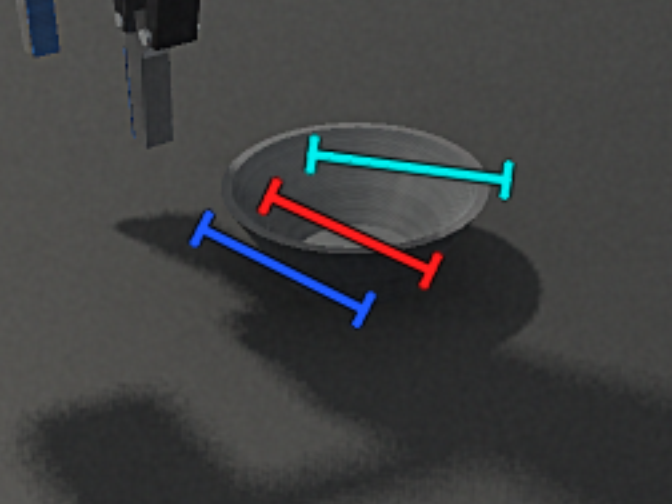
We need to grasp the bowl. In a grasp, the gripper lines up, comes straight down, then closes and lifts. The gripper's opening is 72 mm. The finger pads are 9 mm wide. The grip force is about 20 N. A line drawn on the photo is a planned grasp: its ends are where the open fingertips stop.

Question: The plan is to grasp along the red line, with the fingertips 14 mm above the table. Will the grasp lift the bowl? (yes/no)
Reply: no
